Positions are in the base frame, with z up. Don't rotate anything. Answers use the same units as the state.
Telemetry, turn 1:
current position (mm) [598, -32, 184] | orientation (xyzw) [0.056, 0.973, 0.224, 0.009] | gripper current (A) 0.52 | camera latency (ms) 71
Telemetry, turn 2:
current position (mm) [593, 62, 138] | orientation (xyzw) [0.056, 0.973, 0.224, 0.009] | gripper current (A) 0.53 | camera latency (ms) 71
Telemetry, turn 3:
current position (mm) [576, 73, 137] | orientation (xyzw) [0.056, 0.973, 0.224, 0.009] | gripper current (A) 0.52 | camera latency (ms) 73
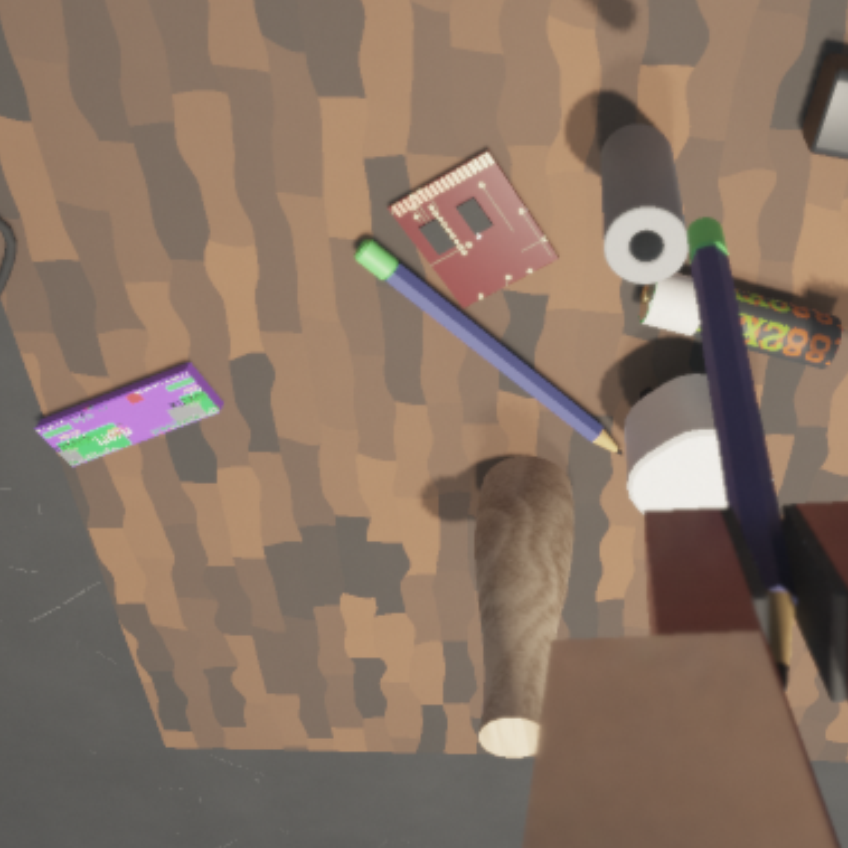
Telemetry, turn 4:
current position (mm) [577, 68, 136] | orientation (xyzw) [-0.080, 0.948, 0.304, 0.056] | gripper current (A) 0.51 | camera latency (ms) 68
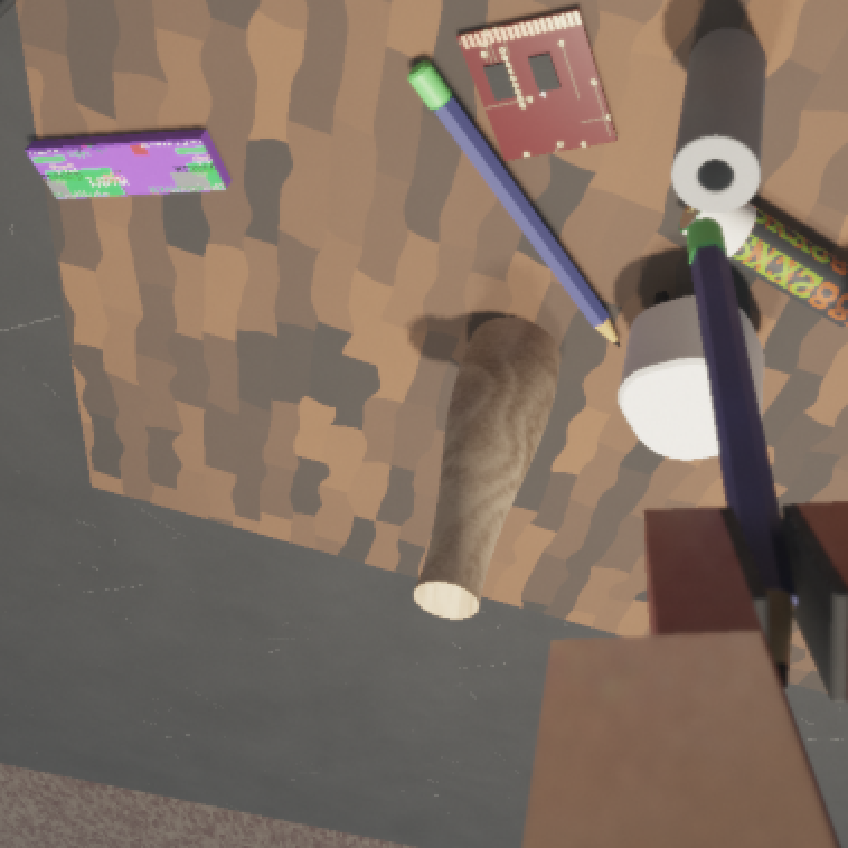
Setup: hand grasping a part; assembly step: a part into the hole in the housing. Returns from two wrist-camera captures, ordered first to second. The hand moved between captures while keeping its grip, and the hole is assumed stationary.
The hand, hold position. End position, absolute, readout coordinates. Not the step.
[577, 68, 136]
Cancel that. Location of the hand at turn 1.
[598, -32, 184]
